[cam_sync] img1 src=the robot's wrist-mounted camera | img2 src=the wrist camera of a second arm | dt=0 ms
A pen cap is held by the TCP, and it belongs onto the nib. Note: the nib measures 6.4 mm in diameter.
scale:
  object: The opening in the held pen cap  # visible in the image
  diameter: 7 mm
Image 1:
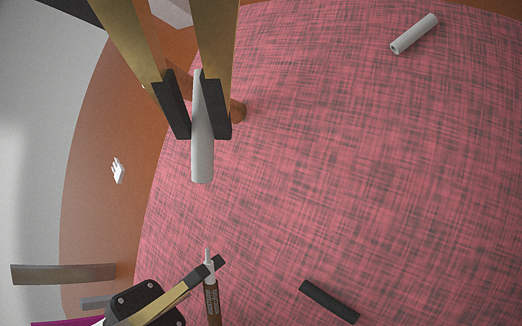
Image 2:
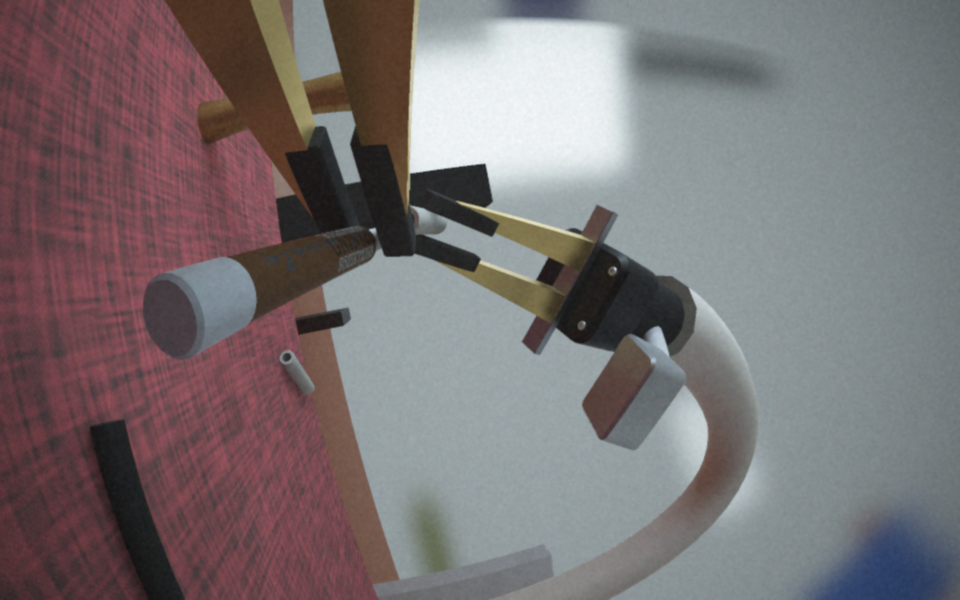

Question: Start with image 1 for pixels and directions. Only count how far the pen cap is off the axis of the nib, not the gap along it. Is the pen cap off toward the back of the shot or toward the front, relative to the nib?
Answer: Toward the back
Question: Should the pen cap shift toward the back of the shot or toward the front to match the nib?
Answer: Toward the front
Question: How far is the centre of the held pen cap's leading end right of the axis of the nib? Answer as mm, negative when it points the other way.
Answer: -0.4
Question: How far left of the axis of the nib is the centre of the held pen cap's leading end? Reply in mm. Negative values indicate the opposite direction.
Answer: 0.4
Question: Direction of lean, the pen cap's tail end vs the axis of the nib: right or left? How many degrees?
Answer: Right, 2°
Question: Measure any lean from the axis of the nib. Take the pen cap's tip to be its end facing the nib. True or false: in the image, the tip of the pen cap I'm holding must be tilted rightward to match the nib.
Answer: True
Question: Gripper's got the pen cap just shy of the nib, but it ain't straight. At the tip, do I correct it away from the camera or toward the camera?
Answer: Toward
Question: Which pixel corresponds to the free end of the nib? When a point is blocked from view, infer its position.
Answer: (207, 248)
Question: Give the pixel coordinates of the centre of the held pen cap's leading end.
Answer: (202, 180)
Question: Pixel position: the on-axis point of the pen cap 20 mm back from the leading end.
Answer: (202, 139)
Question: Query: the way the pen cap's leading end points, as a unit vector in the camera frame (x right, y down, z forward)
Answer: [-0.07, 0.96, 0.27]
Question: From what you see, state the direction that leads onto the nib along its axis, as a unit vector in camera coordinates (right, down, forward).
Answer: [-0.02, 0.98, 0.19]
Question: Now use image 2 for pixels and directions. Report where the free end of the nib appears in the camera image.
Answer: (385, 236)
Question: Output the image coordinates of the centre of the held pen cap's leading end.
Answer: (405, 220)
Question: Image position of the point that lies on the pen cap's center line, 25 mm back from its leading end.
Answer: (421, 221)
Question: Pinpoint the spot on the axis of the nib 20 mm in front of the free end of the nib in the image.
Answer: (401, 230)
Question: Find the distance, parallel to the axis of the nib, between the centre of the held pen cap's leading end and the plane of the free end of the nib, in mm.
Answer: 36.2 mm
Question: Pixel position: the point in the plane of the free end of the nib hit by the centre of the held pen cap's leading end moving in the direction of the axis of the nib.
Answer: (376, 226)
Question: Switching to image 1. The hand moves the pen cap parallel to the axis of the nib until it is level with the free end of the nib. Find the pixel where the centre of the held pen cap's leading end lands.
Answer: (206, 244)
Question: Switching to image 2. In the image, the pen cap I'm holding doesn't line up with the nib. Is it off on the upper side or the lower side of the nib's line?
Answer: upper
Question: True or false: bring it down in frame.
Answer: True
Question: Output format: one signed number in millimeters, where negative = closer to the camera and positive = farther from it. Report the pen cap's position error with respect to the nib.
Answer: 1.8
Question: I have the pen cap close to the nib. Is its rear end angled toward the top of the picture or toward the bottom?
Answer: Bottom
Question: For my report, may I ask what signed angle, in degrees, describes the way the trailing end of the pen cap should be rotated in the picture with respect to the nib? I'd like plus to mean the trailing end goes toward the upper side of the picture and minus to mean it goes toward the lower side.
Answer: +5°
